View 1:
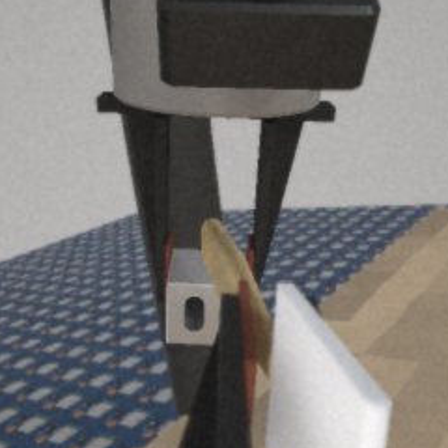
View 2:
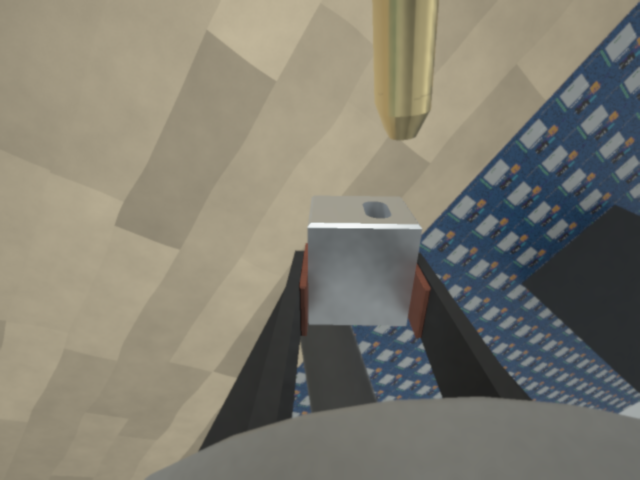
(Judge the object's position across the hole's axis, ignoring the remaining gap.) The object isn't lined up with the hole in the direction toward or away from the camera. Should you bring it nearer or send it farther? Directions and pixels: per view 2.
Farther

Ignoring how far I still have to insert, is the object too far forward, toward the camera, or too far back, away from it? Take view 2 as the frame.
It's too far forward.

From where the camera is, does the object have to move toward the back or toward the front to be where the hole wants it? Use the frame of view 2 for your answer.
back

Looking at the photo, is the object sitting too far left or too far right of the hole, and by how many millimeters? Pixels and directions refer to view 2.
Too far right, 3.2 mm

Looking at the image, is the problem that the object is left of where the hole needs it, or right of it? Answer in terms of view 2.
It's right of it.

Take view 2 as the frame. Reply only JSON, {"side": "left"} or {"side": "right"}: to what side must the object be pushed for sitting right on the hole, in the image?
{"side": "left"}

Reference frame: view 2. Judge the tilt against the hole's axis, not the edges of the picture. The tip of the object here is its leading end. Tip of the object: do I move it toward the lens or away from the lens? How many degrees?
Toward the lens, 9°

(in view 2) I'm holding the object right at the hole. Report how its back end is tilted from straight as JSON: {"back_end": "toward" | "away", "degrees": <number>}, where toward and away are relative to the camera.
{"back_end": "toward", "degrees": 9}

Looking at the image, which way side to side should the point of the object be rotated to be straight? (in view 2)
Left

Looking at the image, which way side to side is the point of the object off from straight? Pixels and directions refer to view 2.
Right

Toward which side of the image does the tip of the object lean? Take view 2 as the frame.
Right
